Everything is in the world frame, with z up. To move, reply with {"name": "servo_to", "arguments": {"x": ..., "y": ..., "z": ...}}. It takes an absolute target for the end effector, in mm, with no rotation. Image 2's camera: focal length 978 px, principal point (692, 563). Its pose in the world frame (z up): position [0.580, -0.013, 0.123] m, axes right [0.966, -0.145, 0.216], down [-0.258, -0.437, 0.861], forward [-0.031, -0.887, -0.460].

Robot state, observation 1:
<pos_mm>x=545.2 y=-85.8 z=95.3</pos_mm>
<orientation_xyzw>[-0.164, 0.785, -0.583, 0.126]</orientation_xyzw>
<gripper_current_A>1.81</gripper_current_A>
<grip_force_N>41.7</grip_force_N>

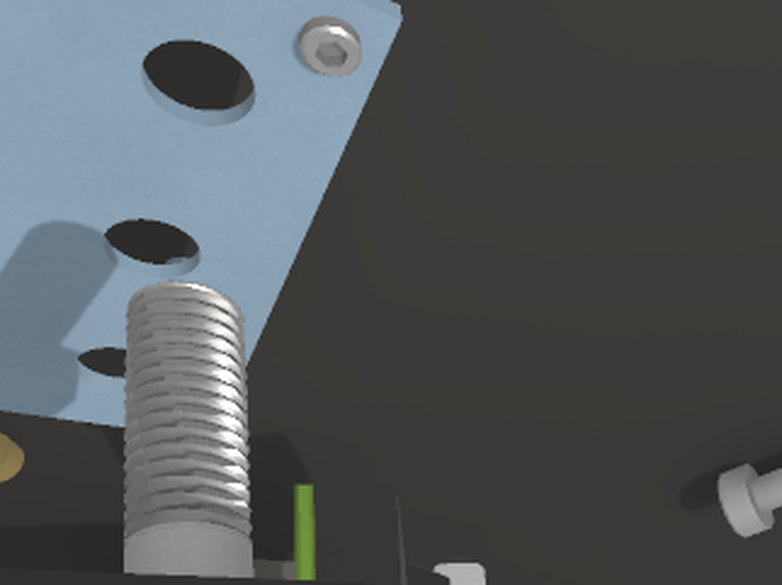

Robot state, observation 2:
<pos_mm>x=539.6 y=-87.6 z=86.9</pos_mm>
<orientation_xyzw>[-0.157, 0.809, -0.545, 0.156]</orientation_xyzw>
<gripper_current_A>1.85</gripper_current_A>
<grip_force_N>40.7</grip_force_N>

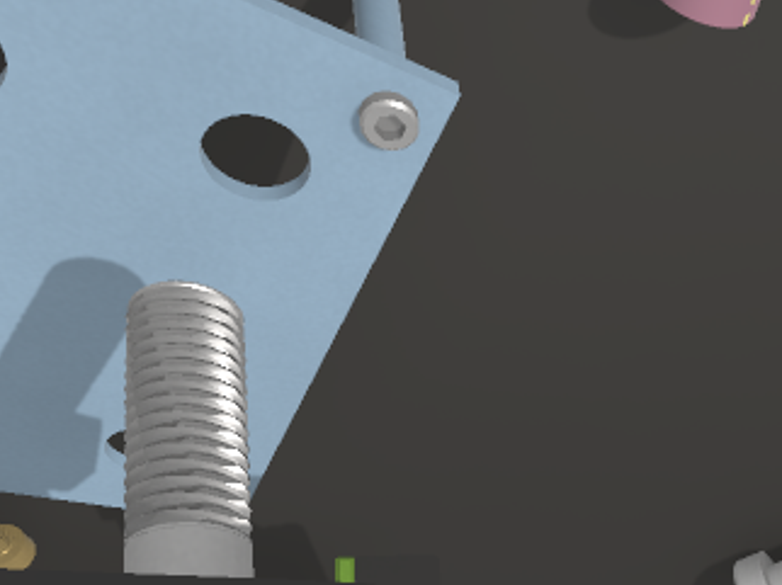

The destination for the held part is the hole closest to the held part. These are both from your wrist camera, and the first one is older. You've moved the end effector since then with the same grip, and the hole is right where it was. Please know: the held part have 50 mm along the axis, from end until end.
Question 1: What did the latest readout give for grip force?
40.7 N
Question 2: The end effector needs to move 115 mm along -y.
{"name": "servo_to", "arguments": {"x": 539.6, "y": -202.6, "z": 86.9}}
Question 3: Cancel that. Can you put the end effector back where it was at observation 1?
{"name": "servo_to", "arguments": {"x": 545.2, "y": -85.8, "z": 95.3}}
